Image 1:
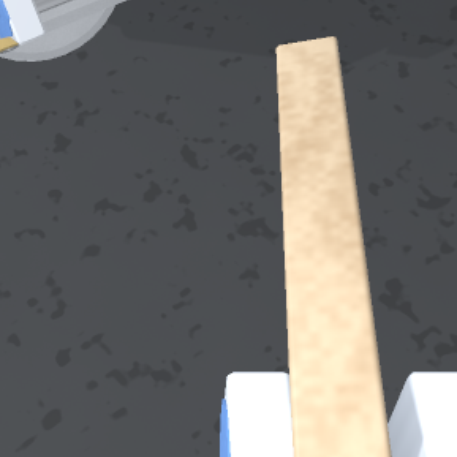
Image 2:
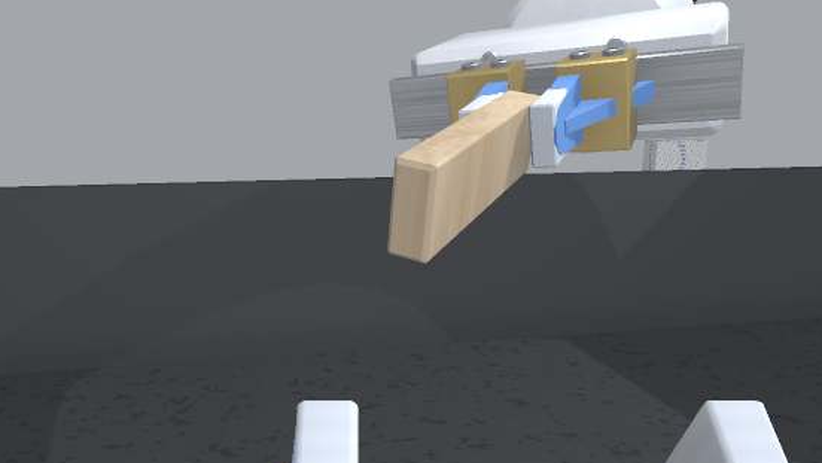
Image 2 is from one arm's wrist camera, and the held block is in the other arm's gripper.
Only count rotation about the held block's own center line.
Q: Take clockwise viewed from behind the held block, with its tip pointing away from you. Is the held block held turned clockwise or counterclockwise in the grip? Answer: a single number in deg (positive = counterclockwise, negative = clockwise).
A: 14
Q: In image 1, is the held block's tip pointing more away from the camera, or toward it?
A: away
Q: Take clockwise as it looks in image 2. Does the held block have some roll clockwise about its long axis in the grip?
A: yes
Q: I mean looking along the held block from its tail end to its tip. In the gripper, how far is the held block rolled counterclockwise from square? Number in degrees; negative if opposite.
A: 14
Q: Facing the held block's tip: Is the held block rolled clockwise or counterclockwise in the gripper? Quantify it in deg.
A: clockwise, 14°
